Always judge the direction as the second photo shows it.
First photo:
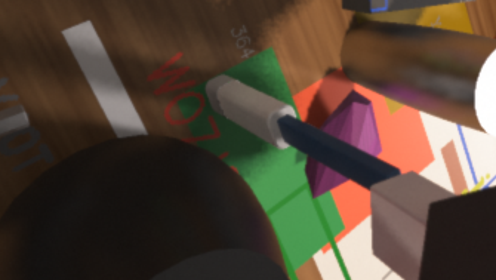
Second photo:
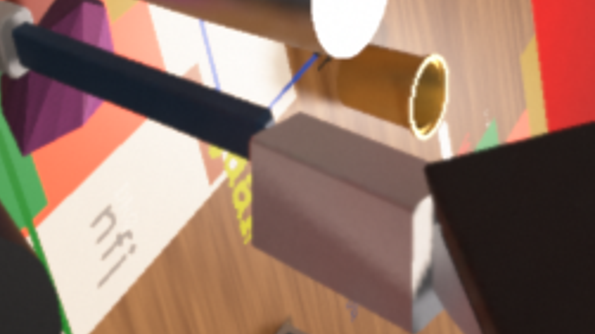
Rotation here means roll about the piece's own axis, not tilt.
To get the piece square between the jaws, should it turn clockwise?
No
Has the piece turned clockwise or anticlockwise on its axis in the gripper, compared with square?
Clockwise
